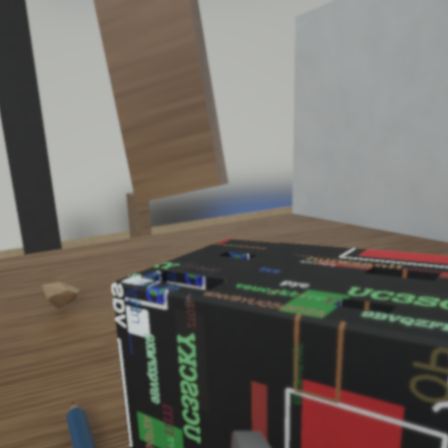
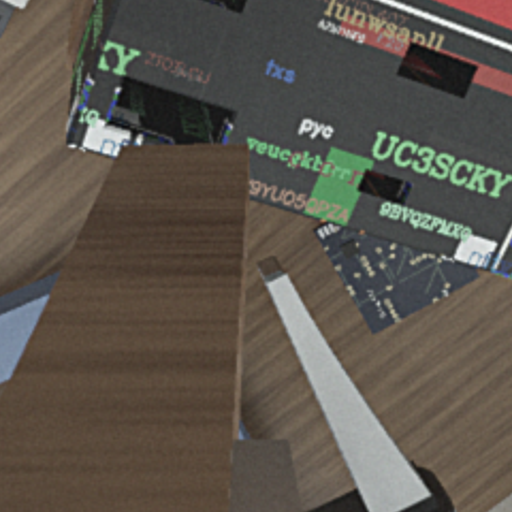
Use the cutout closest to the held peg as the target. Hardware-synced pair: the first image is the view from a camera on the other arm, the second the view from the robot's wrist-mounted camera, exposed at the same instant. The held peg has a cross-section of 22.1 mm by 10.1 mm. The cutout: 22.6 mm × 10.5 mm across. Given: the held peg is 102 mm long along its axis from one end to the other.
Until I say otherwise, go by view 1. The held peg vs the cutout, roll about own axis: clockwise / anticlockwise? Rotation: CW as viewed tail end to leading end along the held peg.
Anticlockwise
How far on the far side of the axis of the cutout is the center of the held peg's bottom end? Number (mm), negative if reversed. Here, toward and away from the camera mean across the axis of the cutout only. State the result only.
-2.2
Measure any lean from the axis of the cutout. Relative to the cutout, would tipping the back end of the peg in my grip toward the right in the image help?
Yes
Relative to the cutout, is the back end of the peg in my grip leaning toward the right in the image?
No
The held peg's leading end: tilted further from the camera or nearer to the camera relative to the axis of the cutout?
Nearer
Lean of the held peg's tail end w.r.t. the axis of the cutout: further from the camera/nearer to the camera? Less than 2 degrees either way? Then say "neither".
Further
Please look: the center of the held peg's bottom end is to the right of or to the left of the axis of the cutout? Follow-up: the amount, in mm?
0.4 mm right
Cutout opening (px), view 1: (185, 277)
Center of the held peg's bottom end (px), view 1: (182, 193)
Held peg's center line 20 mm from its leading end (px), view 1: (166, 112)
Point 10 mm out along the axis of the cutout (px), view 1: (183, 242)
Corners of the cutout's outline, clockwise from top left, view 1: (142, 277), (166, 268), (231, 277), (208, 288)
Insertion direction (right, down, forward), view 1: [0.09, 0.94, 0.33]
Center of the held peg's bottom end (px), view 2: (186, 172)
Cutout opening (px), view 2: (171, 119)
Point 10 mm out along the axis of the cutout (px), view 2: (175, 136)
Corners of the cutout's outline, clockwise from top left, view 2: (124, 76), (234, 112), (216, 159), (107, 126)
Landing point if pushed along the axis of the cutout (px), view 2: (176, 128)
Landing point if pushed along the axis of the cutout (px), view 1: (187, 280)
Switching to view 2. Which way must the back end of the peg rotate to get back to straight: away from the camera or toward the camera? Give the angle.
Away from the camera, 5°
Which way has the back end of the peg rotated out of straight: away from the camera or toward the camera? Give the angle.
Toward the camera, 5°
